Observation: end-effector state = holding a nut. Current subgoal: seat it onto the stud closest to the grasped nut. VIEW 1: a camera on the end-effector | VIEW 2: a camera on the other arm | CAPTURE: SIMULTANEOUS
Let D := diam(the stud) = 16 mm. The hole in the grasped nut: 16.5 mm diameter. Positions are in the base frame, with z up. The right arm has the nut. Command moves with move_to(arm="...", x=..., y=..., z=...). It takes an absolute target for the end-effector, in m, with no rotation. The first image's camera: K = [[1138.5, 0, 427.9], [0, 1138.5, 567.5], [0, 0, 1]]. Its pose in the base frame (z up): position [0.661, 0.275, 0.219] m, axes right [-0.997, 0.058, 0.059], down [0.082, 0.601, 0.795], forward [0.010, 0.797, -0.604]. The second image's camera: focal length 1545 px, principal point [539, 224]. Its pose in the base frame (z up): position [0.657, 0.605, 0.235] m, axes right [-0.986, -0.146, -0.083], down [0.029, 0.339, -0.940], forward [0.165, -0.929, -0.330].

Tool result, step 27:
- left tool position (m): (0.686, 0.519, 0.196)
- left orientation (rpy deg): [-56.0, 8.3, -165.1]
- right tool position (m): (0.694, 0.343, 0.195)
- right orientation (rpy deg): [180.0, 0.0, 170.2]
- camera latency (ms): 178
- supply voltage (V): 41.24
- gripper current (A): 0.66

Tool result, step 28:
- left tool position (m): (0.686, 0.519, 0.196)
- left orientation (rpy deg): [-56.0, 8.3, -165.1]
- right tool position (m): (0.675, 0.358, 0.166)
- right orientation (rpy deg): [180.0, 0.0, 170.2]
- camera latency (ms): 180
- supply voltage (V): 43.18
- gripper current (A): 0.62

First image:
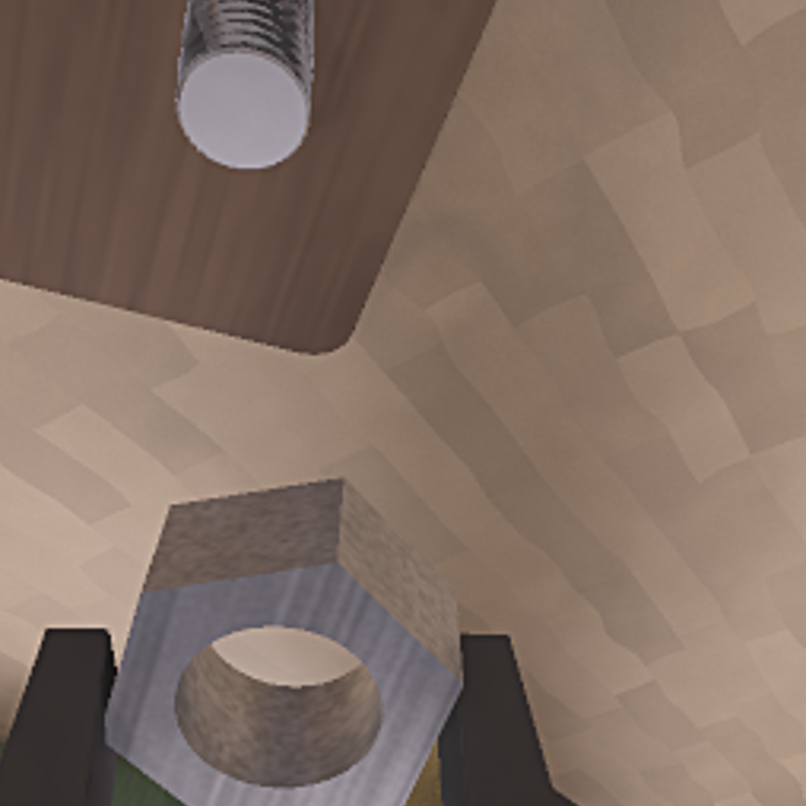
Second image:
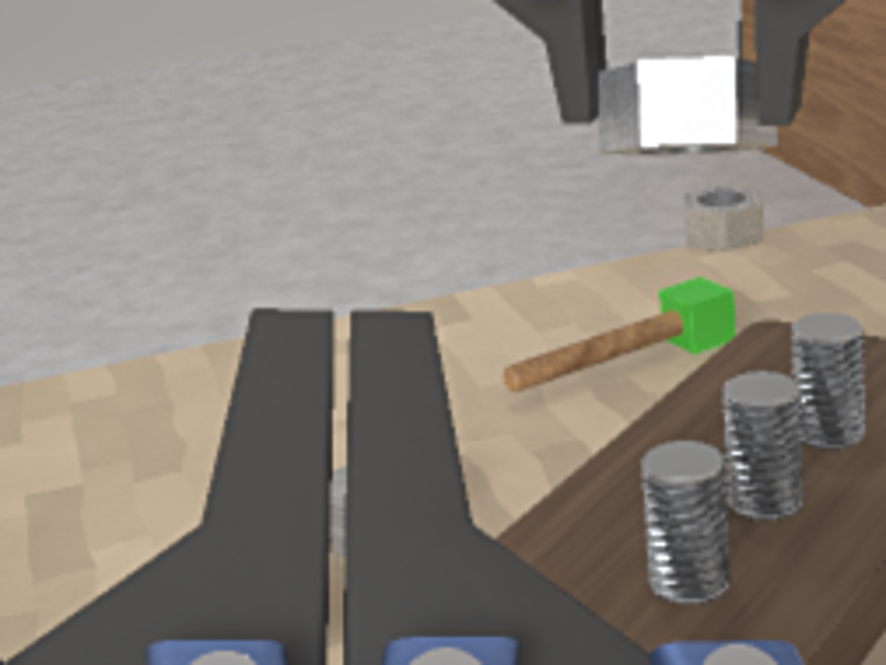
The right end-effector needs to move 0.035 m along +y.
move_to(arm="right", x=0.675, y=0.393, z=0.166)
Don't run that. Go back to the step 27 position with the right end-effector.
move_to(arm="right", x=0.694, y=0.343, z=0.195)
